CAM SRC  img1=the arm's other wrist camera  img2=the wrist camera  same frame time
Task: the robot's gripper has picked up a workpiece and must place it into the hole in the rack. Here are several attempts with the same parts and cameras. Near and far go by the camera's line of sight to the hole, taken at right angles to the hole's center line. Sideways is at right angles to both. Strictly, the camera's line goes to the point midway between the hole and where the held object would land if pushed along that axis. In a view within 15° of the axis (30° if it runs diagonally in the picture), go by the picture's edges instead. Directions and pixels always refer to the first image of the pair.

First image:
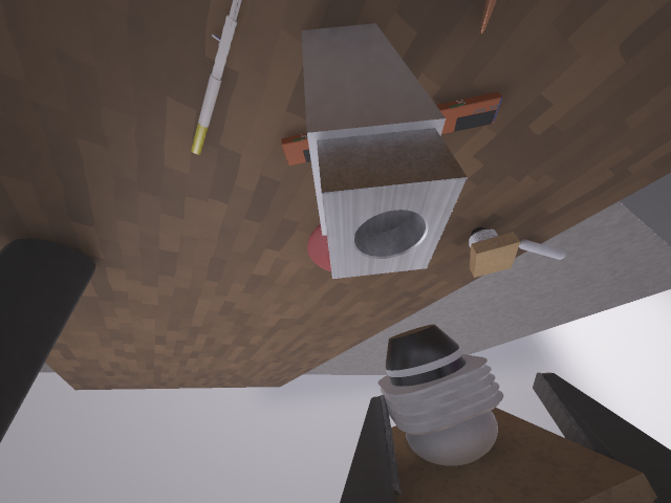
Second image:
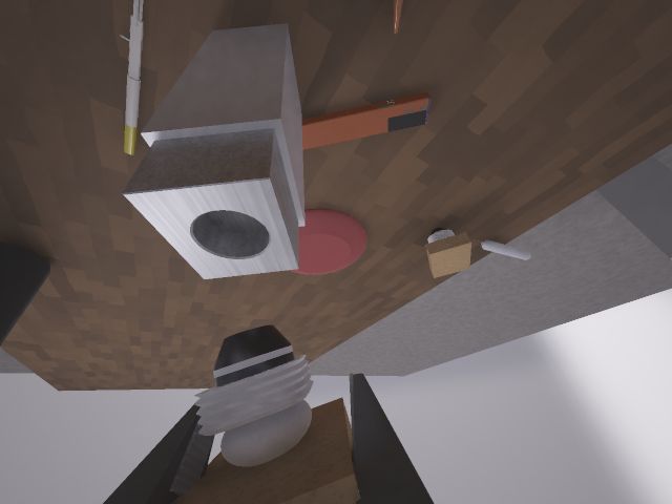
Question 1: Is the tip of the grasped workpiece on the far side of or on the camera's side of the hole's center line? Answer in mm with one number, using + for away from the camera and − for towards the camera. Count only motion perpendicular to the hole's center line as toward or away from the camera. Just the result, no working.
16.5
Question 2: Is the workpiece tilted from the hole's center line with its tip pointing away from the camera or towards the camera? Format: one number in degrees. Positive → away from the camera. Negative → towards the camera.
-21
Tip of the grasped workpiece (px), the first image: [411, 331]
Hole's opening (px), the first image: [390, 237]
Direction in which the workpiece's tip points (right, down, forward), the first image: [-0.31, -0.90, 0.30]

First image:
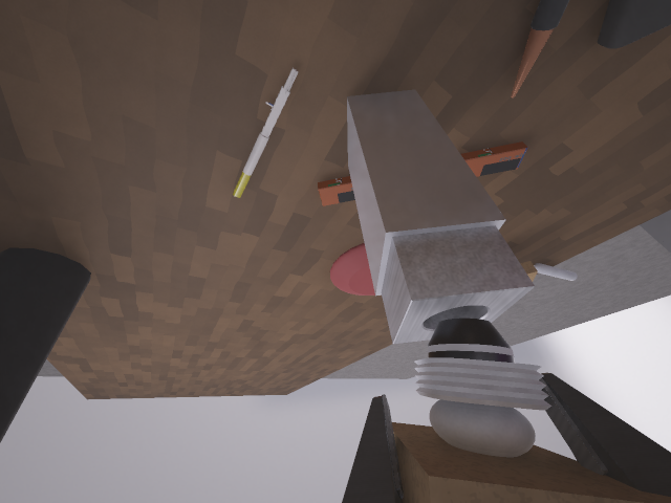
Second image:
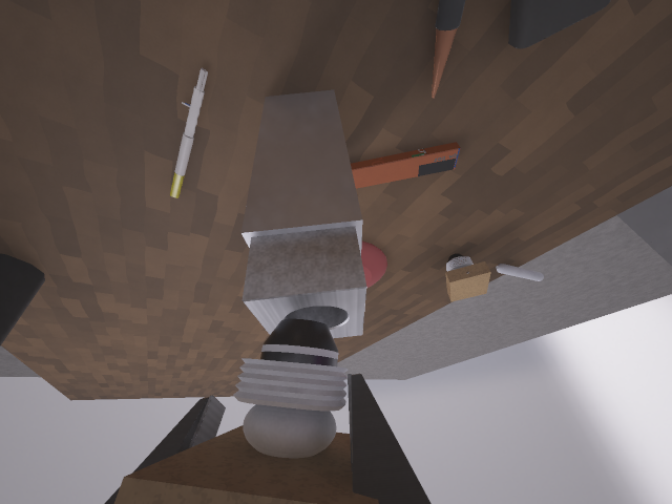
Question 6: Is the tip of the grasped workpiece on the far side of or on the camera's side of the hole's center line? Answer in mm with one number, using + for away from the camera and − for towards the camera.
-11.4
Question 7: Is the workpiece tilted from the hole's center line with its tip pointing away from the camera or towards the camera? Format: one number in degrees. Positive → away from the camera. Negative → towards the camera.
-4
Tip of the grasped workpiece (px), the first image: [463, 323]
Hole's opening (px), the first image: [455, 319]
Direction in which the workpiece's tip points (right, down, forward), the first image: [0.08, -0.89, 0.44]

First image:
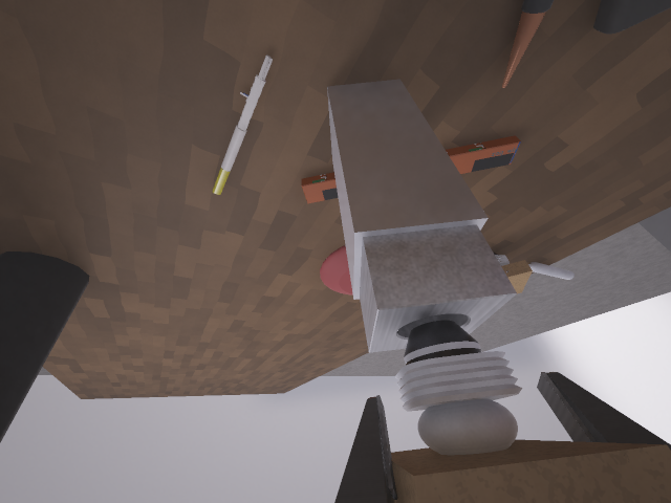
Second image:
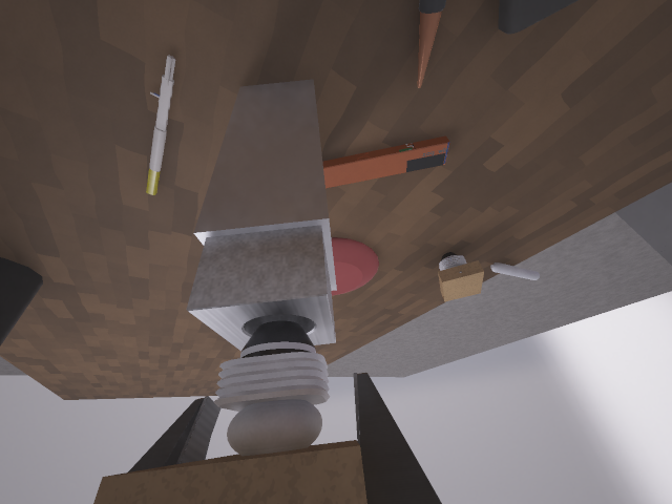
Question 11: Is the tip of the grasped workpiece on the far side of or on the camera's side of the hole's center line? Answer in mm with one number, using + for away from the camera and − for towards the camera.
0.0
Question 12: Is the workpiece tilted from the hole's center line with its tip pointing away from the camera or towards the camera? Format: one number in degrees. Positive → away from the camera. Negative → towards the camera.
0
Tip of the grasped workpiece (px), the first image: [432, 328]
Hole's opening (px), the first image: [432, 328]
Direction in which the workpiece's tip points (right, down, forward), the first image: [-0.10, -0.80, 0.59]

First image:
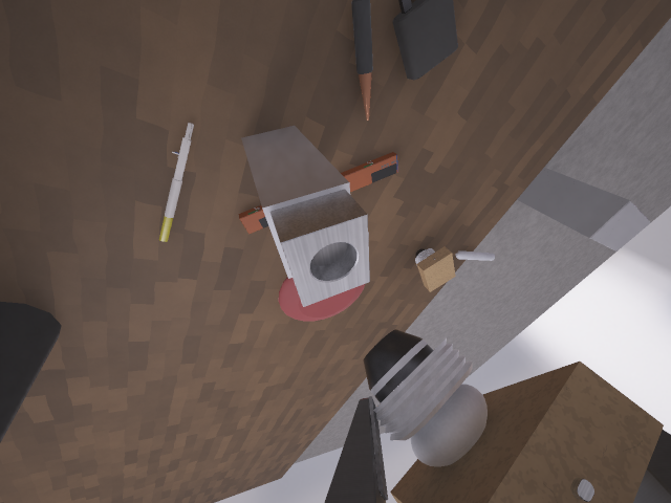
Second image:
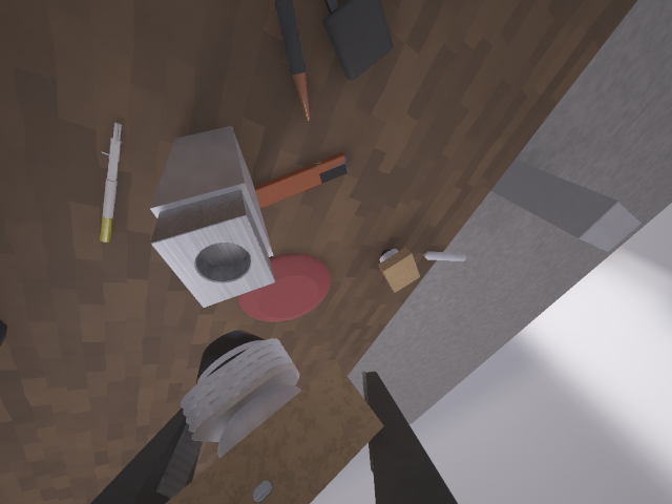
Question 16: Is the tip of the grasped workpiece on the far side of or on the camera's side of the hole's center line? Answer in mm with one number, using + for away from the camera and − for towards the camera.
-1.8
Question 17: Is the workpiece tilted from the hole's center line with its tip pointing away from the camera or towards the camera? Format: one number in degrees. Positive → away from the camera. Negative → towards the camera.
-15
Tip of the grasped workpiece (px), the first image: [380, 345]
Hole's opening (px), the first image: [334, 263]
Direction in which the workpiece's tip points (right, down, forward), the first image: [-0.62, -0.62, 0.48]

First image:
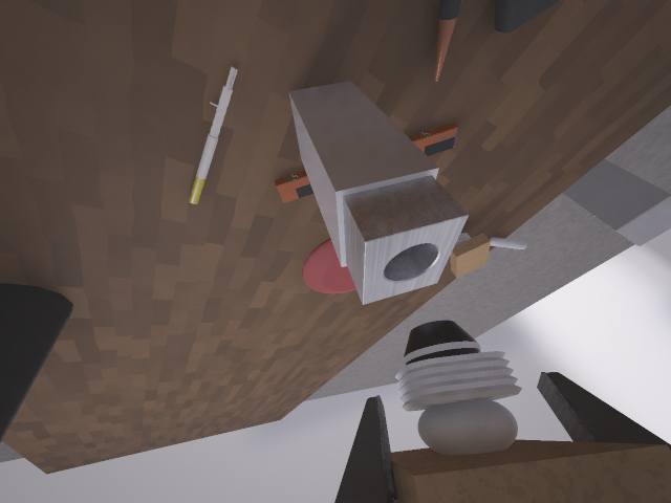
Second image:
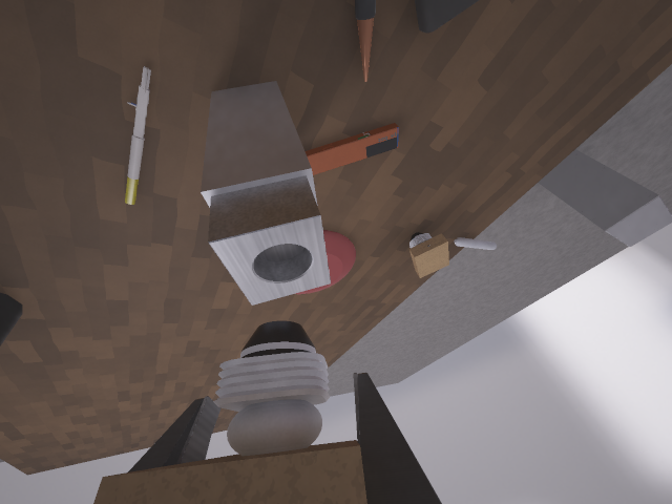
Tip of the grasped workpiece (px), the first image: [432, 328]
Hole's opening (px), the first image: [411, 264]
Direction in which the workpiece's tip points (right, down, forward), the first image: [-0.10, -0.80, 0.59]

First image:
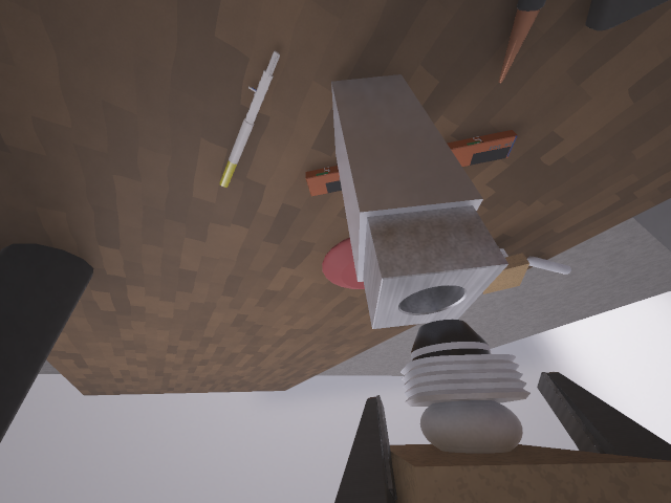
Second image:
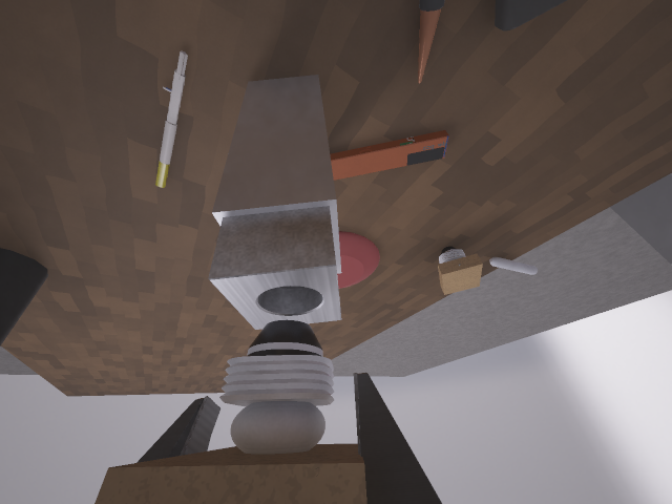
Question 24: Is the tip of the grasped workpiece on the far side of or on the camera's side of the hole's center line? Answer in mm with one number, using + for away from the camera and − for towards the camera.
-1.8
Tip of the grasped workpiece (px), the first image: [441, 327]
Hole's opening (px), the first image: [431, 301]
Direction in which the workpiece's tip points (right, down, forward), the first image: [-0.02, -0.82, 0.57]
